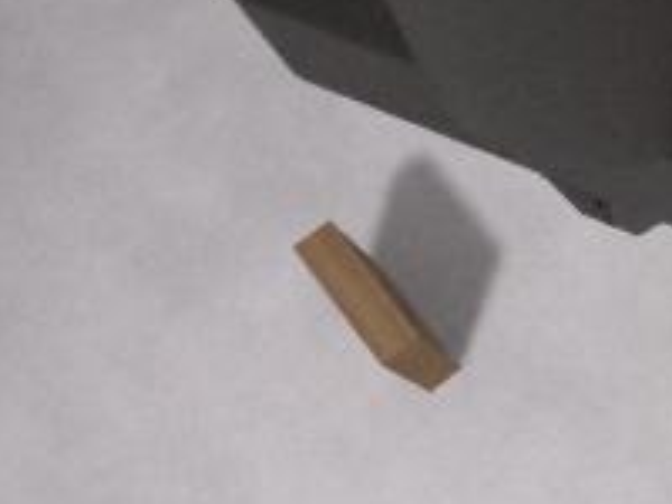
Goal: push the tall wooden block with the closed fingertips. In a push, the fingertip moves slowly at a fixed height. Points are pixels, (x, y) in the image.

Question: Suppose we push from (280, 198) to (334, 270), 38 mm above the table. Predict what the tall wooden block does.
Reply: It slides along with almost no turn.
